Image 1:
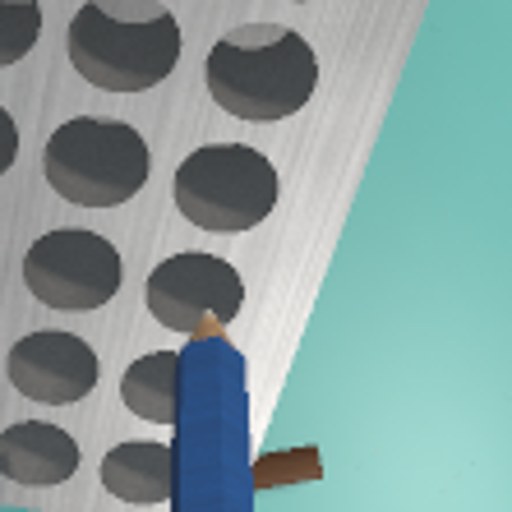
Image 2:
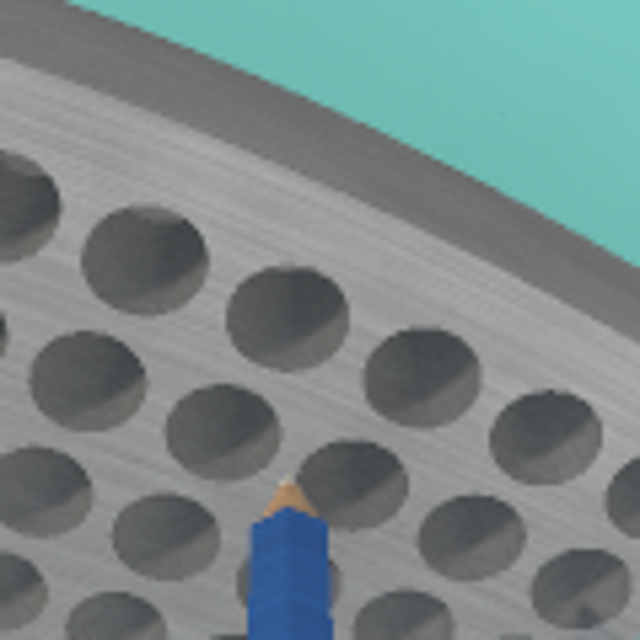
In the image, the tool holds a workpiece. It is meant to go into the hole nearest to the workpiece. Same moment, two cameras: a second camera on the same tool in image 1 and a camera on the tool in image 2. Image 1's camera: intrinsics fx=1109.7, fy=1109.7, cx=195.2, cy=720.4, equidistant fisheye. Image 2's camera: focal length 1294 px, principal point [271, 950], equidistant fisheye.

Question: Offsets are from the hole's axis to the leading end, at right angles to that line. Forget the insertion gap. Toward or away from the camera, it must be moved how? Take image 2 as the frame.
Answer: Toward the camera
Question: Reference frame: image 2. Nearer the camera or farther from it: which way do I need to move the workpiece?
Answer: Nearer the camera.
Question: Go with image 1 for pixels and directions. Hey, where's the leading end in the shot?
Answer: [208, 311]
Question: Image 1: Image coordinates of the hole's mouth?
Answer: [225, 188]
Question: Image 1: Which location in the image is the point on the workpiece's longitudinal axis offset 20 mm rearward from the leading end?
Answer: [209, 395]
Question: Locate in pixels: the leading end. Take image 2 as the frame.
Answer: [288, 479]
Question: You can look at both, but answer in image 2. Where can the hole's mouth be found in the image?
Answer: [287, 319]
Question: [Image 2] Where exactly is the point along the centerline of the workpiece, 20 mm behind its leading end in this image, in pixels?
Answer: [290, 576]
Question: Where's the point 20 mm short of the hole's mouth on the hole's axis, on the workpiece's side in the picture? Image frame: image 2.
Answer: [288, 383]
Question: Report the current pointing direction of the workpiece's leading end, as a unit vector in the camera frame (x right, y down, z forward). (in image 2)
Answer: [0.00, -0.81, 0.59]
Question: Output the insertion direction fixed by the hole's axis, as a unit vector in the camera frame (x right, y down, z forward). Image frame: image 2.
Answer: [0.01, -0.81, 0.59]
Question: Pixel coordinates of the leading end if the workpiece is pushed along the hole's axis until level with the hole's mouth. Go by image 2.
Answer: [287, 339]
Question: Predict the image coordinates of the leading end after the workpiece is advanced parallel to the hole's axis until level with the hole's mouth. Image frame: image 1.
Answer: [206, 191]
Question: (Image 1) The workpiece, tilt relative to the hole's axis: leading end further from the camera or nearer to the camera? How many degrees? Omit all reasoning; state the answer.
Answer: 0°
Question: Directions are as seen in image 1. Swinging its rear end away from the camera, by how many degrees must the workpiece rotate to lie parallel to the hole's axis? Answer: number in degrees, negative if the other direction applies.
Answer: 0
